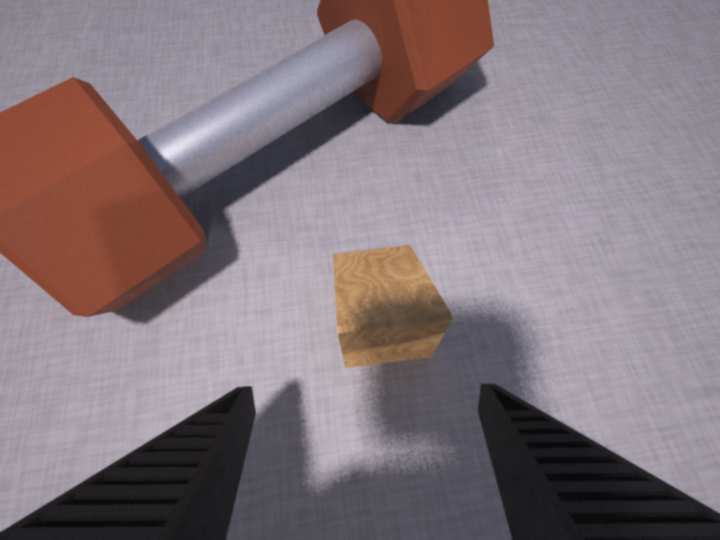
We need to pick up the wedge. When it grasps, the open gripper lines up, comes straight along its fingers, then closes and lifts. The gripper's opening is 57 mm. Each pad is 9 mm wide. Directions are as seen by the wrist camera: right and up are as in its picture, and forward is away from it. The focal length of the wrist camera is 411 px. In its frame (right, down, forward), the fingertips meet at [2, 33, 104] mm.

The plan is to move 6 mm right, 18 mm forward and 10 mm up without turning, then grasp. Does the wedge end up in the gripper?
No
